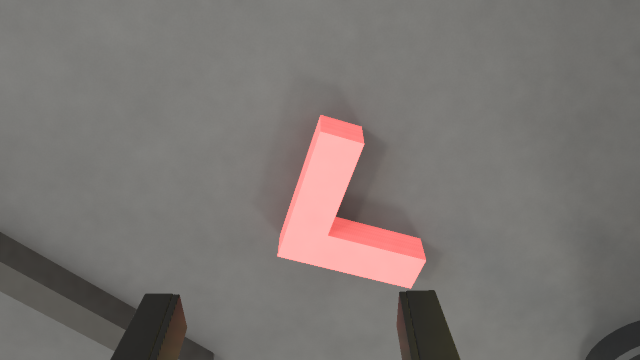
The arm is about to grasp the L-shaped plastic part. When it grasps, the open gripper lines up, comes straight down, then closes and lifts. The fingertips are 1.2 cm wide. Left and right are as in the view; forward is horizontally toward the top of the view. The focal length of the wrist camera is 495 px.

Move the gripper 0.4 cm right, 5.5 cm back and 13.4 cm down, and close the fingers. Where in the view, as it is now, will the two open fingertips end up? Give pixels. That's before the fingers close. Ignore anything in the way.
[265, 198] and [364, 196]

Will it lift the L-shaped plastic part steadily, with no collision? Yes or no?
Yes

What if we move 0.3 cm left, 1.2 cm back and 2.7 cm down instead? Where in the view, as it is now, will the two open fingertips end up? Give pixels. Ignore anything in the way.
[200, 272] and [372, 270]

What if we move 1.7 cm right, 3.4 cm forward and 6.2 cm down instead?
[268, 90] and [434, 87]

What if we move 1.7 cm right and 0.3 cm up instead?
[252, 319] and [470, 317]

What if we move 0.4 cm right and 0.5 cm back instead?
[204, 325] and [413, 323]
